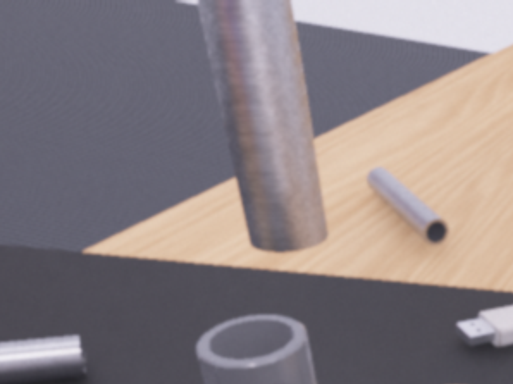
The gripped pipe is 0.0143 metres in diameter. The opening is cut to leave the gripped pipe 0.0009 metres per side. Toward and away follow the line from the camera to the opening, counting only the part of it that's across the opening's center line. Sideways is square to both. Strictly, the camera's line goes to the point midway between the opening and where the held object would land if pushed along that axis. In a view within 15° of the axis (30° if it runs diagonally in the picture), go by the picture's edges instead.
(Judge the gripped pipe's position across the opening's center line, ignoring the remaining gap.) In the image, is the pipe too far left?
No
